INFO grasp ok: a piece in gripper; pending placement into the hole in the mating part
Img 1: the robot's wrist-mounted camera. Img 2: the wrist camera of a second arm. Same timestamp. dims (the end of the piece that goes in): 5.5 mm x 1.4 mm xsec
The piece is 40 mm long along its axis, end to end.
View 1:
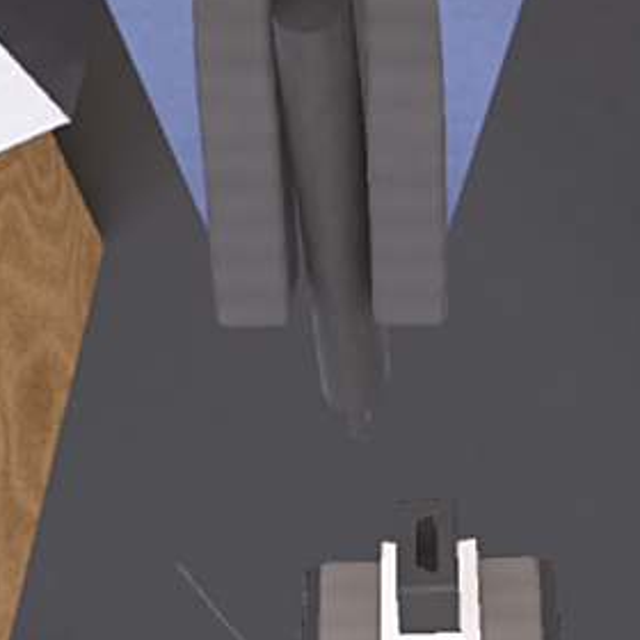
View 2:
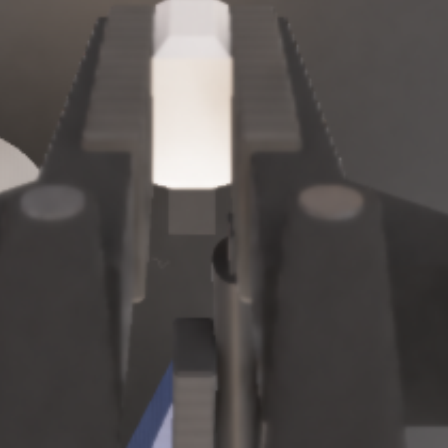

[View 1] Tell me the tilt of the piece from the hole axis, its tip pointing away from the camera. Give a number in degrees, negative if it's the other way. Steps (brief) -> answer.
If it were straight, the piece would be seen about 42° from end-on
It's seen about 44° from end-on
Its back end leans 44 - 42 = 2° away from the camera, so its tip points toward the camera
Answer: -2
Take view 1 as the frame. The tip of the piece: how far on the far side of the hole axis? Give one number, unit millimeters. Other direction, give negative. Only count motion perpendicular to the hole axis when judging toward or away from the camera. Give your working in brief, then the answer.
View 1: tip at (361,419), hole at (426,541)
View 2: tip at (233,224), hole at (192,211)
Let g be the gap along the axis, d the offset away from view 1's camera, and s the offset to the right in view 1
s ≈ -4.6 mm
In view 1 it looks 10.0 mm out along the axis: 0.6 g + 0.8 d + 0.02 s = 10.0
In view 2 it looks 1.6 mm out along the axis: 0.82 g - 0.58 d - 0.04 s = 1.6
Solving: g = 7.0 mm, d = 7.4 mm
Answer: 7.4
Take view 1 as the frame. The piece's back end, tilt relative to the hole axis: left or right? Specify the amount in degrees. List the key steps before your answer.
Tip at (361,419)
30 mm back along its center line: (325,117)
If it were straight, that would be at (334,126)
The difference has a component of 9.1 px left
At about 14.61 px/mm, that's 9.1 / 14.61 = 0.6 mm
Its back end leans asin(0.6 / 30) = 1° that way, so its tip points right
Answer: Left, 1°
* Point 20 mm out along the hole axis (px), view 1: (417,370)
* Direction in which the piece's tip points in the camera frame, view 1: [0.04, 0.78, 0.63]
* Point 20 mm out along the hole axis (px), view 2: (192,353)
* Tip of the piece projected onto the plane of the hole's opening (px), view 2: (234,175)
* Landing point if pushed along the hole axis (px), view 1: (365,474)
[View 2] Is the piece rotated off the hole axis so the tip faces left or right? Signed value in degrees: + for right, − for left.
-1
